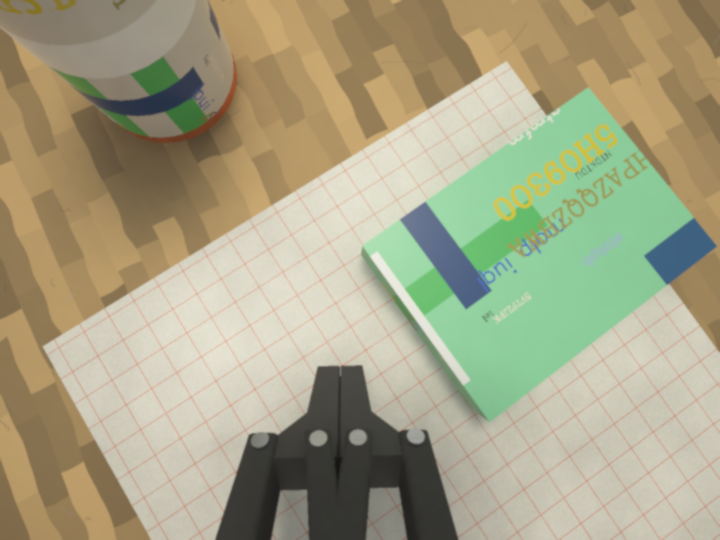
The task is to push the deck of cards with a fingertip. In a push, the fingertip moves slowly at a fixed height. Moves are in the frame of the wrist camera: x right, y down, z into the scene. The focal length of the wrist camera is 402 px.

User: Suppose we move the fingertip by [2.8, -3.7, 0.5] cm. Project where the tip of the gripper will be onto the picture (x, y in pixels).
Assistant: [422, 269]

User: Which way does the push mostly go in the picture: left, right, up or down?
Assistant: up

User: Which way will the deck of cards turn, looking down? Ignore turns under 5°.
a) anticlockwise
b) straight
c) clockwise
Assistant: c

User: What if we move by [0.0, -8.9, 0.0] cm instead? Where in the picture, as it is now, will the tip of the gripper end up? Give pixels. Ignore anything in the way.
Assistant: [340, 113]

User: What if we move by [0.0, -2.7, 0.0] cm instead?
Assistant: [340, 300]
